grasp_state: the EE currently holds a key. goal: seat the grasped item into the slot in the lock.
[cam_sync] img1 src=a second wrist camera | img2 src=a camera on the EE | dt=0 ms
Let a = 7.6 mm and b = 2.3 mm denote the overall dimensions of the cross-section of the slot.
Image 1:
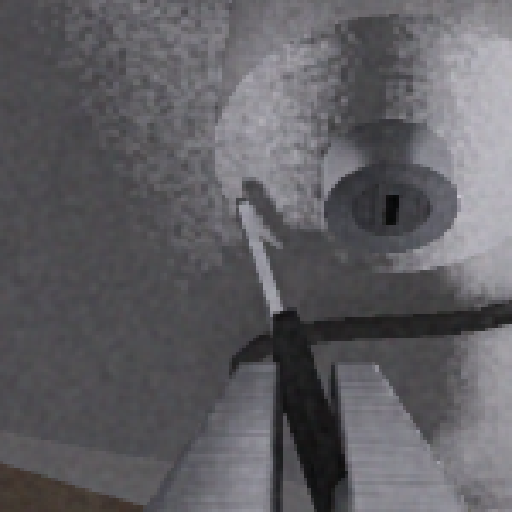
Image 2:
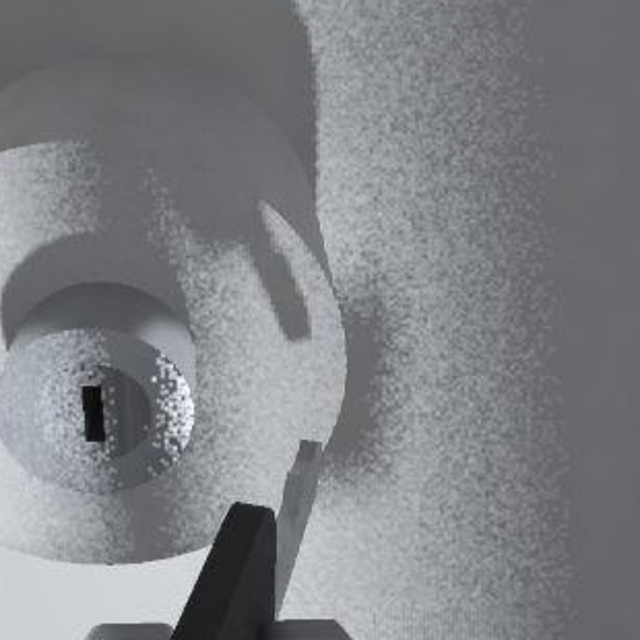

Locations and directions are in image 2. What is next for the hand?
Swing the key's tail end 17 degrees to the right and 7 degrees away from the viewer, pivoting on its tip. Shift the key 25 mm to the left and 3 mm toward the viewer. Then slide it straight in.
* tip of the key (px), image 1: [239, 201]
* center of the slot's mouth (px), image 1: [391, 210]
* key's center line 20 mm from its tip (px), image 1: [272, 307]
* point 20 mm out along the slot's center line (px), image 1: [399, 308]
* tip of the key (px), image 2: [313, 449]
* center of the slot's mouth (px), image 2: [93, 413]
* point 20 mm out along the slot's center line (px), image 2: [65, 552]
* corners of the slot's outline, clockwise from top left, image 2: [81, 385], [101, 385], [105, 441], [85, 441]
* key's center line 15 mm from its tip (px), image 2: [285, 533]
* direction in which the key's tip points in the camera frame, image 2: [0.27, -0.23, 0.94]
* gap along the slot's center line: 2 mm
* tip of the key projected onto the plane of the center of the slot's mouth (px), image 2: [312, 438]
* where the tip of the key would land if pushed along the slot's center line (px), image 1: [240, 193]
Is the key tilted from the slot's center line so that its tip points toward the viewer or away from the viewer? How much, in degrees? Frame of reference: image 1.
8 degrees toward
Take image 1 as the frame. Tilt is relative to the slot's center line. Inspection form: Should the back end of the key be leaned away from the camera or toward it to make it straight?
The back end should be leaned 8° toward the camera.
